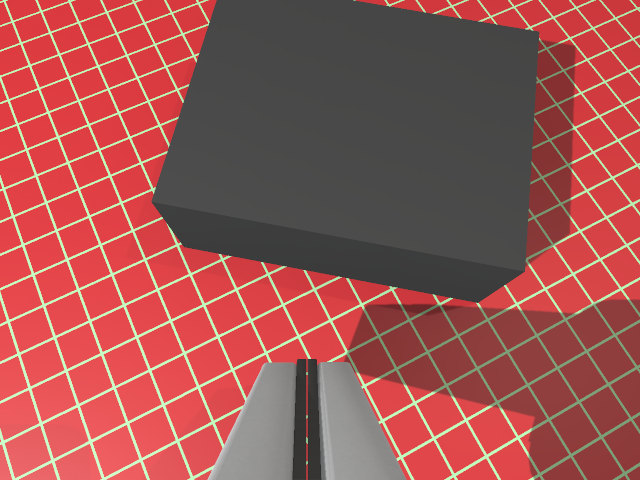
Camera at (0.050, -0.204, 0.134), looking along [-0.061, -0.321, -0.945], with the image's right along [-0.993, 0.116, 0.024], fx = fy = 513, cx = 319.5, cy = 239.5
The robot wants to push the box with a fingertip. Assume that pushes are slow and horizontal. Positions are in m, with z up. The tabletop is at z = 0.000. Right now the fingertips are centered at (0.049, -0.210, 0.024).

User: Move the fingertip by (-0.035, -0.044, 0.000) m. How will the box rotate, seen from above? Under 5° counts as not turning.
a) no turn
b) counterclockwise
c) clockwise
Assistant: b

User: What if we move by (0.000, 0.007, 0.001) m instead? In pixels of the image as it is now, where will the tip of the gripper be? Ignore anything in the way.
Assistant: (310, 424)

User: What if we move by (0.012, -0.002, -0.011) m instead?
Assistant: (254, 387)
